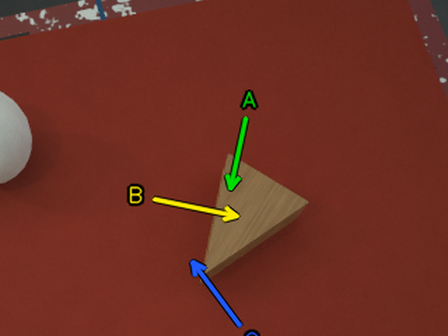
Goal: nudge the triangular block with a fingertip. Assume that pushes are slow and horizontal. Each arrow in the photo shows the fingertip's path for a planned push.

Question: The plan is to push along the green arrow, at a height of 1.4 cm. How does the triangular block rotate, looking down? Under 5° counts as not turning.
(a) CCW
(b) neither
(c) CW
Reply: a
